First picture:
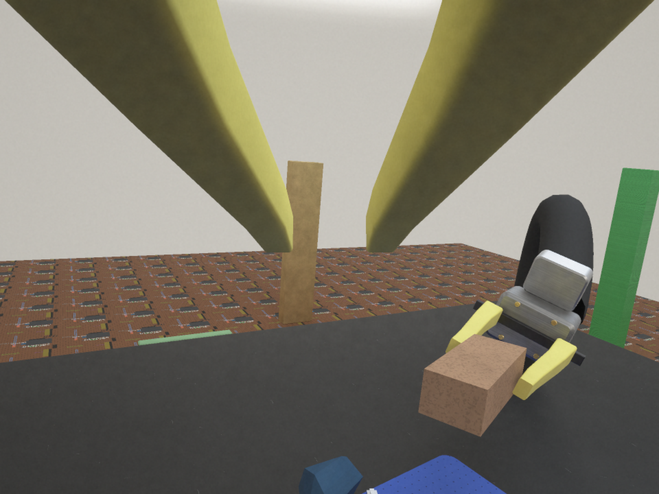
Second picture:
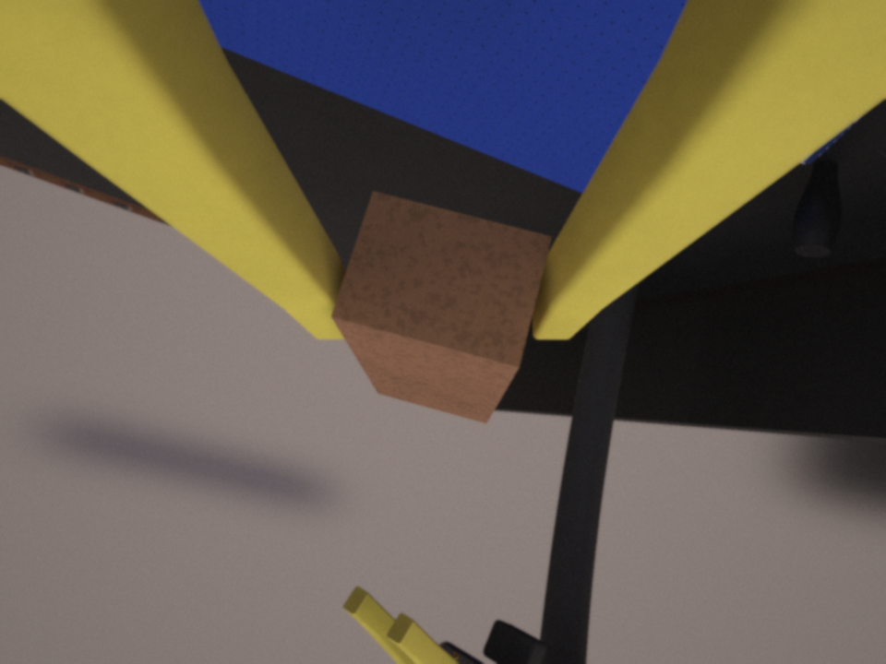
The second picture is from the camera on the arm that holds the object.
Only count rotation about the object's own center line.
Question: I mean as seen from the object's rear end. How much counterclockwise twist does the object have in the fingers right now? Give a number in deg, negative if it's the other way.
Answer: -16
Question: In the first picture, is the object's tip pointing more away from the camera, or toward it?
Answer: Toward
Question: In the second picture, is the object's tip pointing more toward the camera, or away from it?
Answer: Away
